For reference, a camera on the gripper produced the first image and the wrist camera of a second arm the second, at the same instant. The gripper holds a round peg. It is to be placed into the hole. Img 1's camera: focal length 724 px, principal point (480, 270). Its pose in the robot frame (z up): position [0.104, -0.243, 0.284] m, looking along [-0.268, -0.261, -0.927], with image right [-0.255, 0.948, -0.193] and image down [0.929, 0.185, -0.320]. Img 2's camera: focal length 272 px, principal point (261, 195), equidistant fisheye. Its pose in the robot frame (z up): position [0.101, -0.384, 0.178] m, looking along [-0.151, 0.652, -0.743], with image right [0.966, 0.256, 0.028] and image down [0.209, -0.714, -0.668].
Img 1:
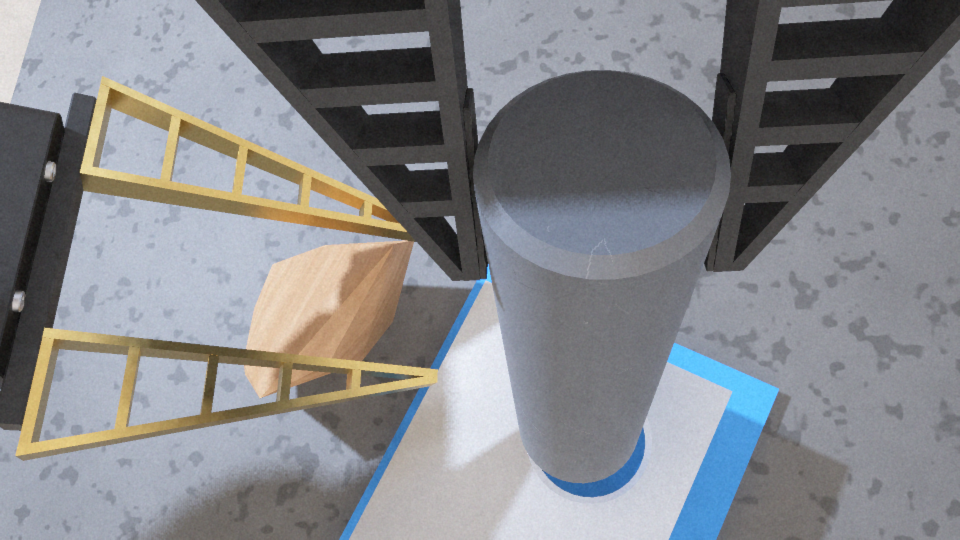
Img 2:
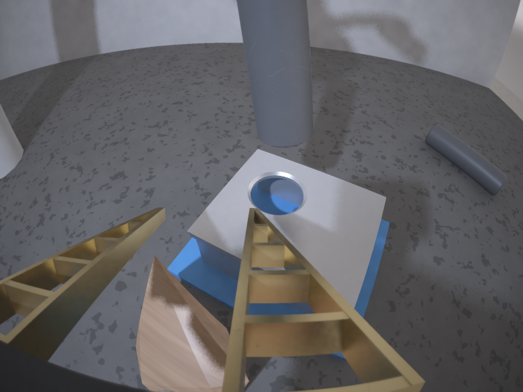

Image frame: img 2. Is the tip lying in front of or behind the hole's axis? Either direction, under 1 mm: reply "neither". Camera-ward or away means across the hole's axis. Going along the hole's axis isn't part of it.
neither
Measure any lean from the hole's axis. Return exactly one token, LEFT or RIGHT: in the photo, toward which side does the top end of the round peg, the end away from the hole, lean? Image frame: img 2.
LEFT
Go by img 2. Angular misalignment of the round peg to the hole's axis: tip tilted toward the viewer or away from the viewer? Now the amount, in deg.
4° toward
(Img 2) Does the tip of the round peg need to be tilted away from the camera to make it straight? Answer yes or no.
yes
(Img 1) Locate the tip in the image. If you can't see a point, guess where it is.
(578, 424)
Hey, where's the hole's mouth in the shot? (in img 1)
(587, 438)
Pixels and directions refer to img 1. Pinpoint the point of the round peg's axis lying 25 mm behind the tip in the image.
(580, 394)
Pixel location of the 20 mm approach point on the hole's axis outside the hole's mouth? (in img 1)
(584, 431)
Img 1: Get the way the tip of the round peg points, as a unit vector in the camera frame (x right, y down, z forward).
[0.10, 0.46, 0.88]
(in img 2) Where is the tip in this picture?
(285, 134)
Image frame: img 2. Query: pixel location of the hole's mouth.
(277, 191)
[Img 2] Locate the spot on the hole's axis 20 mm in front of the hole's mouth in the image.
(279, 169)
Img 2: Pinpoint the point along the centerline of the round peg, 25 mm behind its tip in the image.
(281, 92)
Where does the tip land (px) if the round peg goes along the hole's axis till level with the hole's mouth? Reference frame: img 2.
(279, 191)
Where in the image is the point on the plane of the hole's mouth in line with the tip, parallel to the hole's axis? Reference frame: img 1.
(588, 442)
